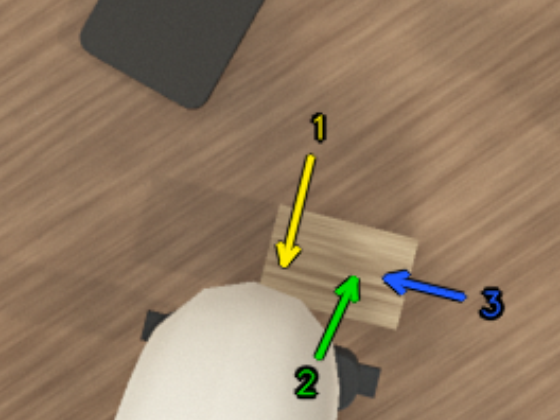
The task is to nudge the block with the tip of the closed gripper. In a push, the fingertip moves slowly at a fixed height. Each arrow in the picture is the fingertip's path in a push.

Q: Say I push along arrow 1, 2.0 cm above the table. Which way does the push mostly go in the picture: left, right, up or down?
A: down

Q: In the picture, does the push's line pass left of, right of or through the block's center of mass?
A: Left of it

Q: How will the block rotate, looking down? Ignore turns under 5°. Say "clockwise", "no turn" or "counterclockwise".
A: counterclockwise
